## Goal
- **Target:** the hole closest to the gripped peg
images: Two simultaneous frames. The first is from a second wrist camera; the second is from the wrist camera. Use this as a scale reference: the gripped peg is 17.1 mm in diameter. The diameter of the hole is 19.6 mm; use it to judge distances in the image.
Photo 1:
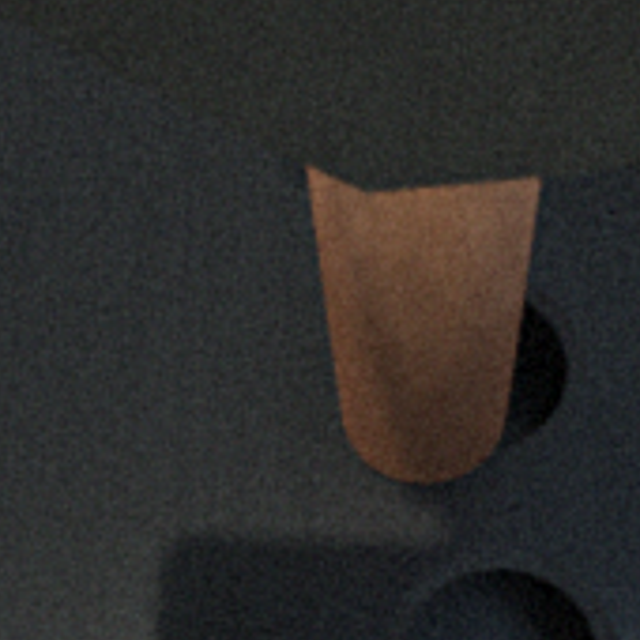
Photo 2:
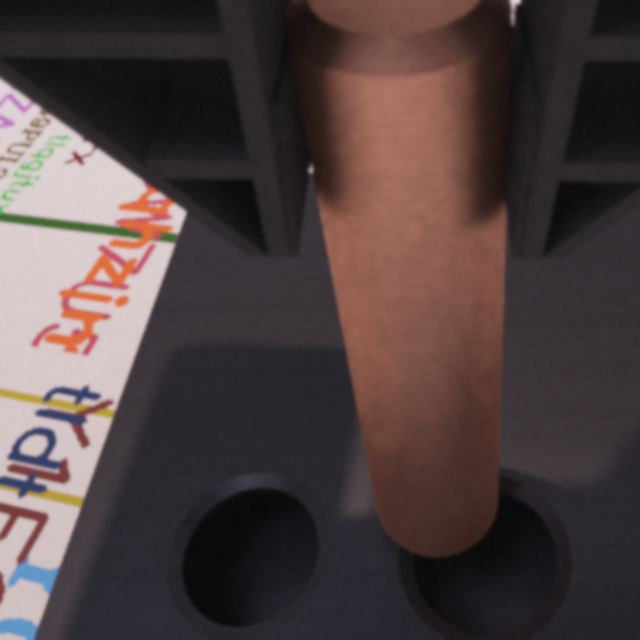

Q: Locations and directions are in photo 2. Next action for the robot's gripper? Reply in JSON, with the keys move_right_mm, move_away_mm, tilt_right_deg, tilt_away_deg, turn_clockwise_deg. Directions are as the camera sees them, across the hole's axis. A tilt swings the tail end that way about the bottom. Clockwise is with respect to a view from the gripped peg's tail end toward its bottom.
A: {"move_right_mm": 5.2, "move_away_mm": -7.7, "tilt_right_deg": -3, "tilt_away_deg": 0, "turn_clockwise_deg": 0}
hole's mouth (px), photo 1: (481, 363)
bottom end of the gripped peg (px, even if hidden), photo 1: (423, 415)
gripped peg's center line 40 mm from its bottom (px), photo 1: (424, 209)
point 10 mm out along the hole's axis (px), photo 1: (486, 326)
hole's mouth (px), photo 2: (484, 554)
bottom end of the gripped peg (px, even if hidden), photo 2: (436, 501)
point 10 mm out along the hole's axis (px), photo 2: (479, 522)
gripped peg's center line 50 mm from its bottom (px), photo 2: (418, 267)
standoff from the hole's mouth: 1.7 mm
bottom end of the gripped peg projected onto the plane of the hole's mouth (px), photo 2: (437, 507)
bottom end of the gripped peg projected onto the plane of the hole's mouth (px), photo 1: (423, 420)
